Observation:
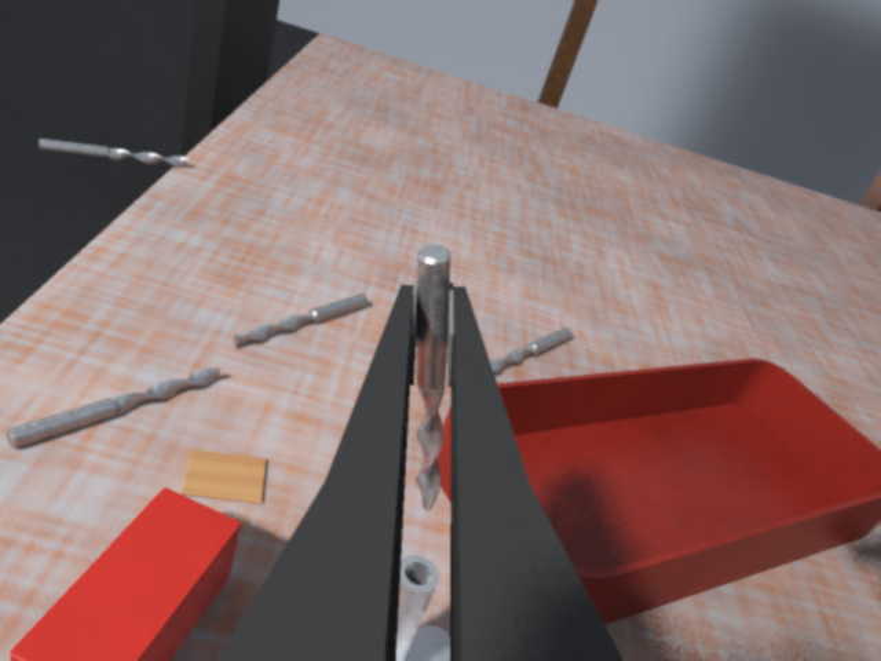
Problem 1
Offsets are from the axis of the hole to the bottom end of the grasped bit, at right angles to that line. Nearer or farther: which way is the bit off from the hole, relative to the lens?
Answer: Farther
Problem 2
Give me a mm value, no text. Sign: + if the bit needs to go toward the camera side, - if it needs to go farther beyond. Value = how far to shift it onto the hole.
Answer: 14.3
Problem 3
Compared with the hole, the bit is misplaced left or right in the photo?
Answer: Left
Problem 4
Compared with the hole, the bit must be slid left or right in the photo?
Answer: Right
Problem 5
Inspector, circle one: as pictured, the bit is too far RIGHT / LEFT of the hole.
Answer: Left
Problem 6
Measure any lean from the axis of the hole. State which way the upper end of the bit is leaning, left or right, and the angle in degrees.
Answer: Left, 13 degrees
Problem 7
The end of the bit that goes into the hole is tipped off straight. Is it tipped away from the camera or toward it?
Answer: away
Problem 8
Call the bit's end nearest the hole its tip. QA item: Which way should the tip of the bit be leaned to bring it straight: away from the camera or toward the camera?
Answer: The tip should be leaned 9° toward the camera.
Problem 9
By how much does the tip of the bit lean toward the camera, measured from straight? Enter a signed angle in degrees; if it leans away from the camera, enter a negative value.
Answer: -9°
